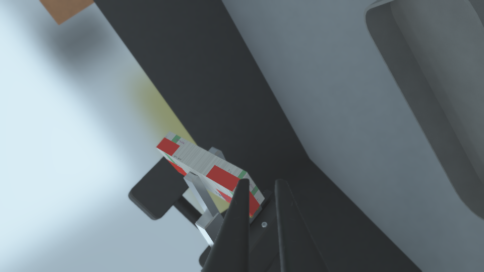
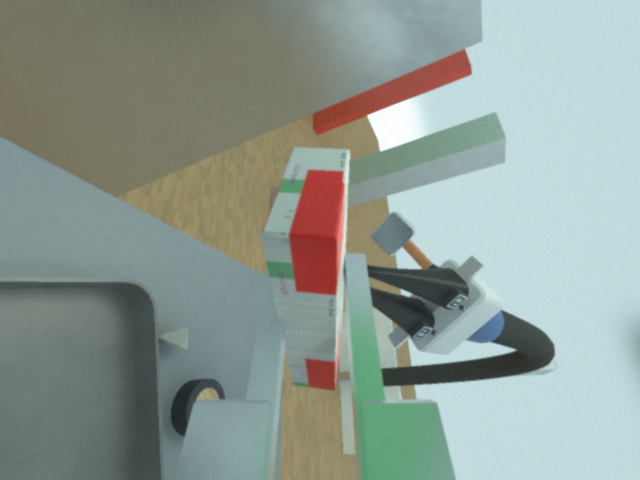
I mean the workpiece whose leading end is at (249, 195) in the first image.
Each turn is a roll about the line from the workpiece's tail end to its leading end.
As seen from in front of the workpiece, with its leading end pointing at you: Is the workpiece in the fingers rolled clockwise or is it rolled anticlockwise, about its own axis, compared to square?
anticlockwise

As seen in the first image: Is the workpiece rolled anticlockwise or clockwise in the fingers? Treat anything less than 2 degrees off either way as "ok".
anticlockwise

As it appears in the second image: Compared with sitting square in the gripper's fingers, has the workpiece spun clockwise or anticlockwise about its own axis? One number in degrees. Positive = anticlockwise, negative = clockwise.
-8
